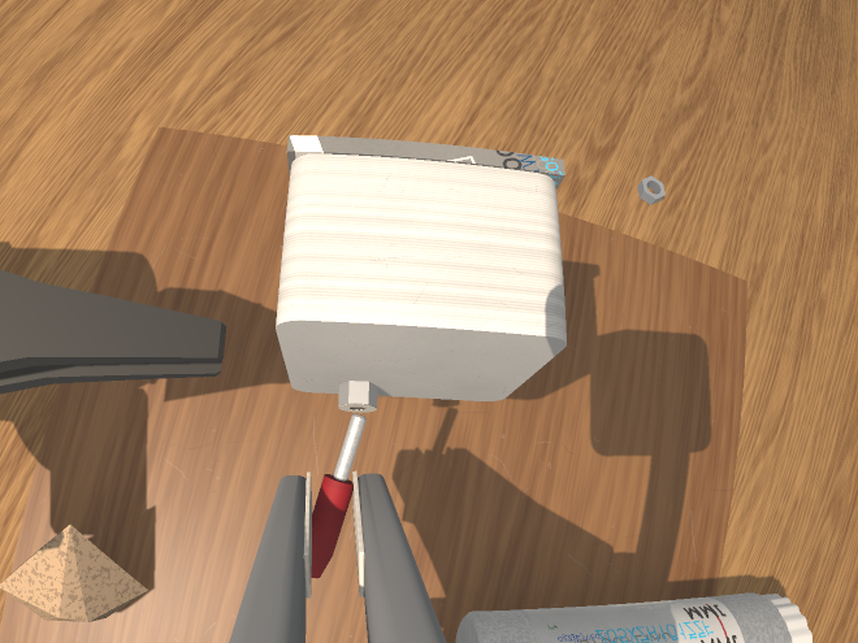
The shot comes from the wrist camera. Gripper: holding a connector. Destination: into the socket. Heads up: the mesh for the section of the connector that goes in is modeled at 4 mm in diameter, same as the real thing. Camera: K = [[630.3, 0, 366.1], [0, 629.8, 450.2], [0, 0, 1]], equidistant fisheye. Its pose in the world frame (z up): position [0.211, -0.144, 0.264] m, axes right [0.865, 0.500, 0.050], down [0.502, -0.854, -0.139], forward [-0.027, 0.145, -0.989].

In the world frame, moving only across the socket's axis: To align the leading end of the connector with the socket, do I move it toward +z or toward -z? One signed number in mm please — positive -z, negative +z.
6.1
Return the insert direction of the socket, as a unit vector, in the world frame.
[-0.47, 0.88, 0.00]
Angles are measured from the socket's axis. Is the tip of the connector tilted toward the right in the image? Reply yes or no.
yes
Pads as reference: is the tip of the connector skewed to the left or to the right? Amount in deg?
18° right
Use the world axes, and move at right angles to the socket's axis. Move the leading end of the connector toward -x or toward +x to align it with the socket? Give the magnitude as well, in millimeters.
0.5 mm -x
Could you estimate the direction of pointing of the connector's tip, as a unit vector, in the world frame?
[-0.21, 0.94, 0.25]
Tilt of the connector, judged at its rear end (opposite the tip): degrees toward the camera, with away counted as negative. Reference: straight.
-15°
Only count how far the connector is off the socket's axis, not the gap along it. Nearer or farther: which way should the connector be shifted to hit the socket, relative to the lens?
Farther
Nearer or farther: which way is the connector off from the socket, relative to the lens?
Nearer
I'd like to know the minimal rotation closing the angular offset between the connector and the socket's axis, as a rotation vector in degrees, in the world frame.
[-13, -7, 15]
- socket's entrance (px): [357, 408]
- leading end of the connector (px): [360, 415]
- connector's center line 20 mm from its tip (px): [337, 486]
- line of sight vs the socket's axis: 78°
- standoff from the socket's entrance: 3.0 mm
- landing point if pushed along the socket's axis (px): [360, 403]
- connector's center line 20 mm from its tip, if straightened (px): [356, 490]
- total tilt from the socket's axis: 21°
